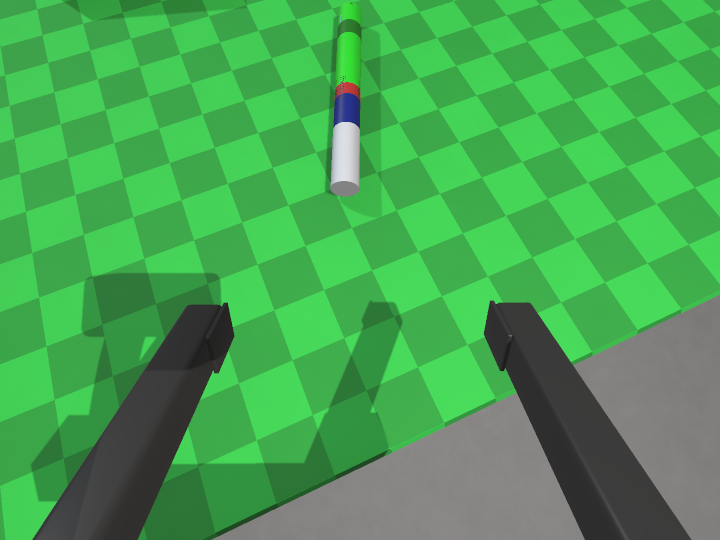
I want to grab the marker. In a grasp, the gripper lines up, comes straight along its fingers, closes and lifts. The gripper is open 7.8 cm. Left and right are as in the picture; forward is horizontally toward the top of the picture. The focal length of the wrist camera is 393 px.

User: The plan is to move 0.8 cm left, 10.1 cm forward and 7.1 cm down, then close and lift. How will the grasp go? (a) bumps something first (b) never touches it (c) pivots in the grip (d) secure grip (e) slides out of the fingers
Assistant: d
